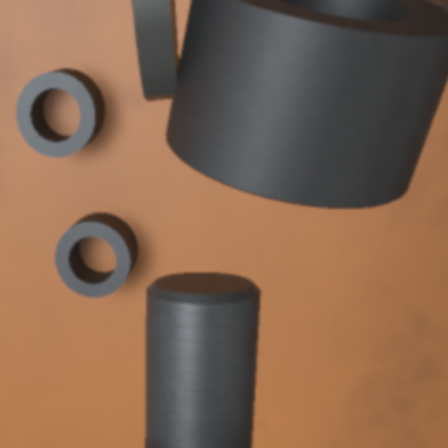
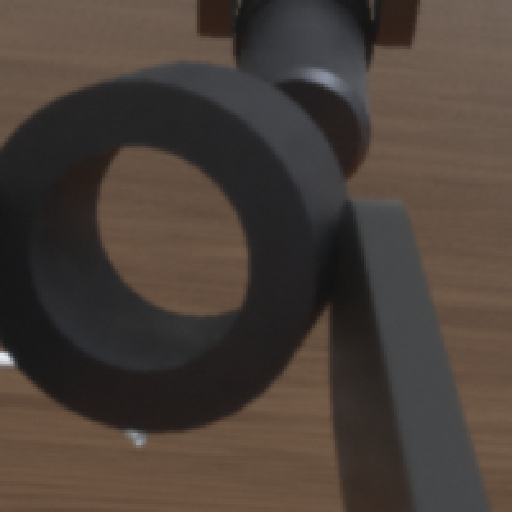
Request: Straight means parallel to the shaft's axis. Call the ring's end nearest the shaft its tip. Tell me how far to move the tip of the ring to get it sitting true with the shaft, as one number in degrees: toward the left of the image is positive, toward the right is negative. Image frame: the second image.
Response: 11°
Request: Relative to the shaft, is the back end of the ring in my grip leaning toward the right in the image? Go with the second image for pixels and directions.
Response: No
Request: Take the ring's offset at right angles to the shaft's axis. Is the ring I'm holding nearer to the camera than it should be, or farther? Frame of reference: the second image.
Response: It's farther than it should be.
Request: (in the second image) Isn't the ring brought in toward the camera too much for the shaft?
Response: No
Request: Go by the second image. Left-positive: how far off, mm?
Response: 8 mm
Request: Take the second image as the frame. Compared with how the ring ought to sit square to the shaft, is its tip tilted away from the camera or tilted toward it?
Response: Away from the camera
